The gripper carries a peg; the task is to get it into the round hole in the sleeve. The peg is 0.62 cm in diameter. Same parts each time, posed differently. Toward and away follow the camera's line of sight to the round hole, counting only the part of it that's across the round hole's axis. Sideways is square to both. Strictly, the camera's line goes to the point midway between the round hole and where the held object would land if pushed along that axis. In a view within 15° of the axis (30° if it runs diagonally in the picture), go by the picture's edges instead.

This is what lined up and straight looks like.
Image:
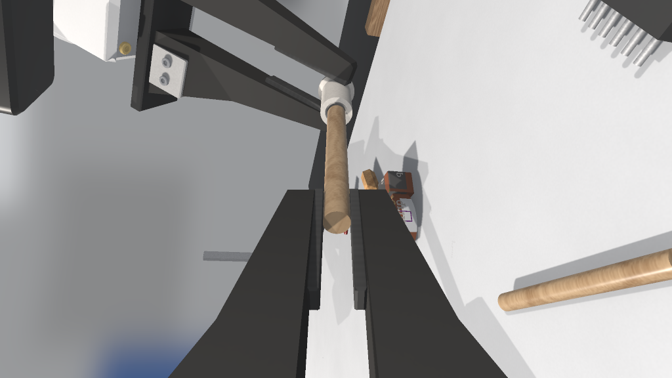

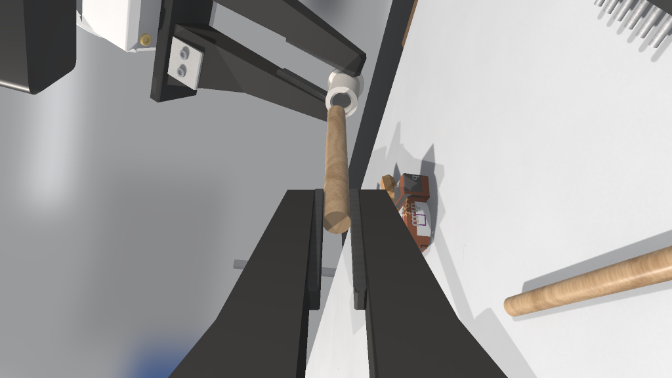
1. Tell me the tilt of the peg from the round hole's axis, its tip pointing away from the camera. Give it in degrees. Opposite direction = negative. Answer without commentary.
-1
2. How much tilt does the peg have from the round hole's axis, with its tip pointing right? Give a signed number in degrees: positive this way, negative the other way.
-6
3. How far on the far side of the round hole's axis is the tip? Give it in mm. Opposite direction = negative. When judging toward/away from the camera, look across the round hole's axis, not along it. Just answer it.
3.8

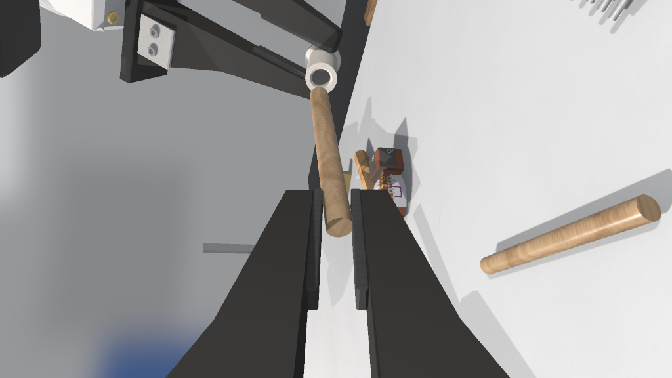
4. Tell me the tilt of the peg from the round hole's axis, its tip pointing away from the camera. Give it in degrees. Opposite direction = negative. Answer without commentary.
-6
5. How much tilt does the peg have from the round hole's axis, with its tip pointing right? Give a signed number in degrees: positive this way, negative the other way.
-7
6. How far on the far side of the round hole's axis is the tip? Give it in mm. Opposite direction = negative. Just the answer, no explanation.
2.6

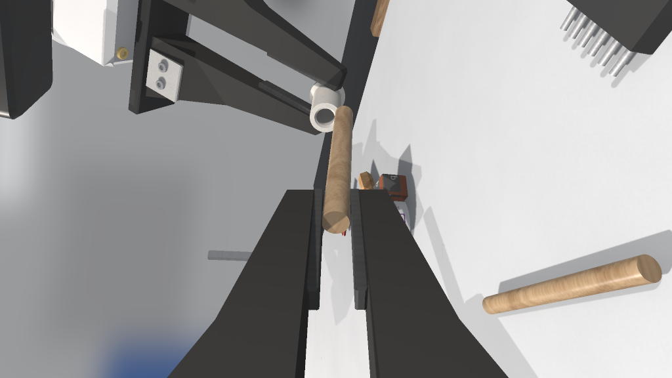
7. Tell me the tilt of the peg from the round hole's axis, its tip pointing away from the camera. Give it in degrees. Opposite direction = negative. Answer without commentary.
0
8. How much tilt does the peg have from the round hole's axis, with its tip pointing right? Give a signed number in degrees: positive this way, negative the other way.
2
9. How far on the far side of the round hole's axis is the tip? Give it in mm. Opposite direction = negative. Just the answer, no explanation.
-2.9

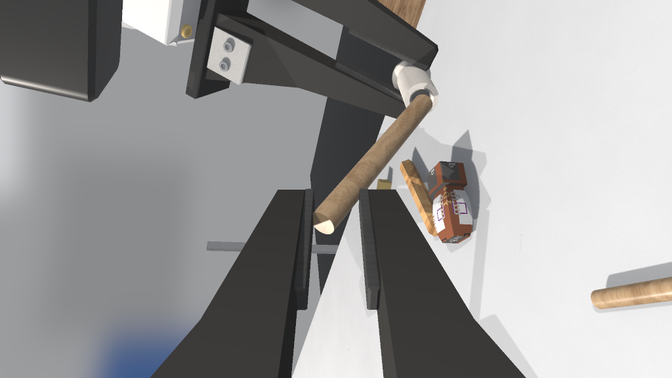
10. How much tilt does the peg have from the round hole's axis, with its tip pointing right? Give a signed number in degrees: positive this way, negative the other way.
30
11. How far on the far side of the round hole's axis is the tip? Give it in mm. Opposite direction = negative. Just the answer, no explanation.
0.0

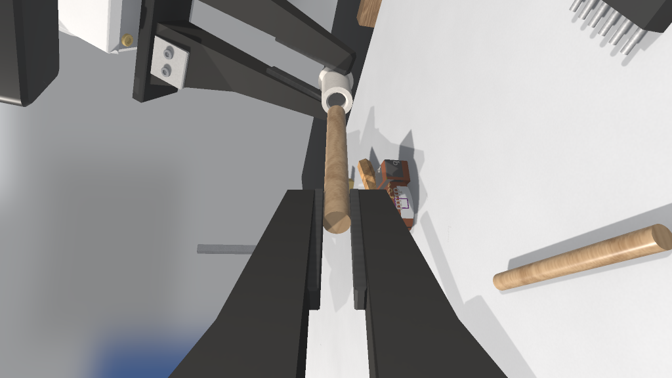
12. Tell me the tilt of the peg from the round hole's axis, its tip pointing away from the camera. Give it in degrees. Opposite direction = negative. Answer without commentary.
1
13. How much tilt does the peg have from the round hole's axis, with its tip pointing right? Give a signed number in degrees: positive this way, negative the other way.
1
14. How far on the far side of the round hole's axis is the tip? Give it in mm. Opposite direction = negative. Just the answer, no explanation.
1.3

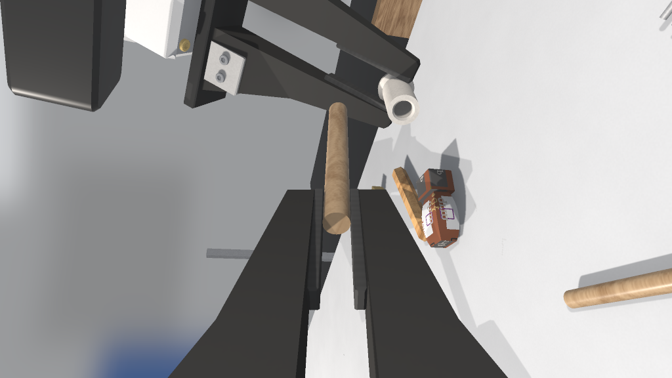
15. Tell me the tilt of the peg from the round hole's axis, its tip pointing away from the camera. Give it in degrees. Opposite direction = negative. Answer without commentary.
-1
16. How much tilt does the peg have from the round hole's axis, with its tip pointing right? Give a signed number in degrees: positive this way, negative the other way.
1
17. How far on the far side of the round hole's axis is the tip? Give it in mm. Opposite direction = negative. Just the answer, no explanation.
-5.5

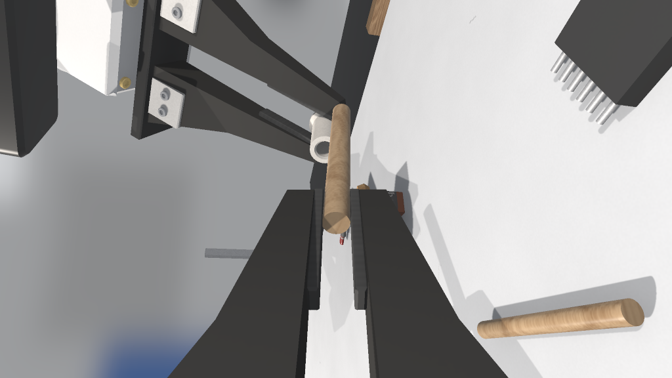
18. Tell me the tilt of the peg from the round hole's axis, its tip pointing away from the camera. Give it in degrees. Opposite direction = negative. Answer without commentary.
0
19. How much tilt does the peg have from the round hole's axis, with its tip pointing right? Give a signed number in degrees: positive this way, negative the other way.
2
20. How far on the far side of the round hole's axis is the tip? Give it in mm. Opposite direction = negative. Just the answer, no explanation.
-15.1
